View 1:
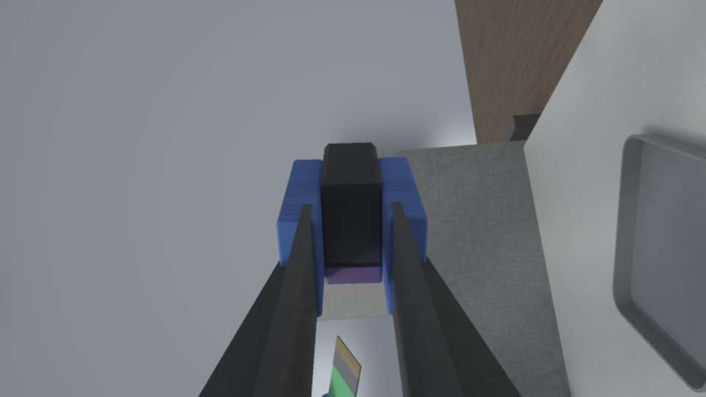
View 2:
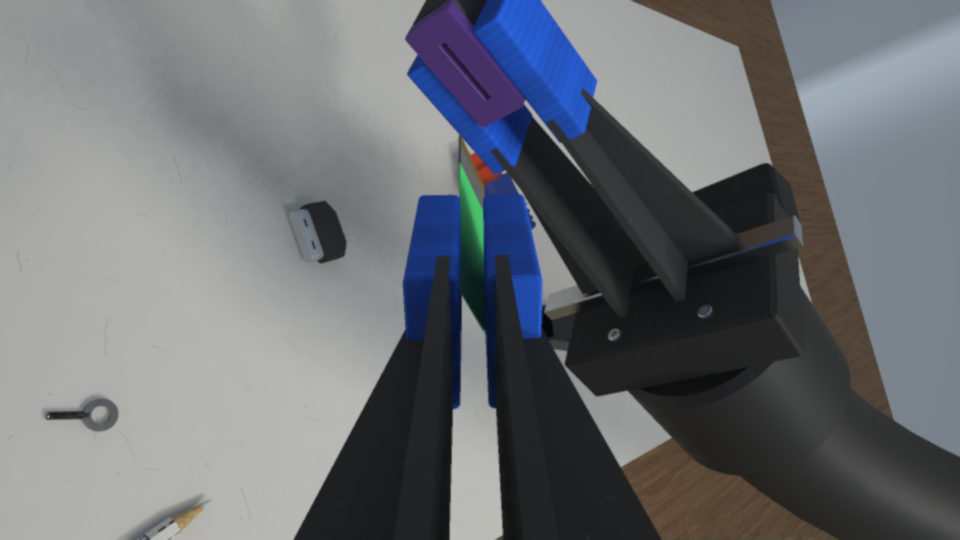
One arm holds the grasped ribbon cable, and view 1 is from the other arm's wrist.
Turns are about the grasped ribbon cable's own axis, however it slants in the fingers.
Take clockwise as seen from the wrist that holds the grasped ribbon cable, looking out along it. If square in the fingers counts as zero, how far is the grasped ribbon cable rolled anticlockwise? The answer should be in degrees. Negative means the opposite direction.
18
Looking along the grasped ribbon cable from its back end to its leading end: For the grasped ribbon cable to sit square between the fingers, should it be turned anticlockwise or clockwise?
clockwise
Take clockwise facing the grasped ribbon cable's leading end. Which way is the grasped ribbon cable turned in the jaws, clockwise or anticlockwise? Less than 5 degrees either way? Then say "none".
clockwise
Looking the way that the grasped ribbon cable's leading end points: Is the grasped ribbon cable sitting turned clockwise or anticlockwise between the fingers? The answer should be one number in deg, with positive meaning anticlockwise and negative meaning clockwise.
18
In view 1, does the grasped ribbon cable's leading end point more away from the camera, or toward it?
toward
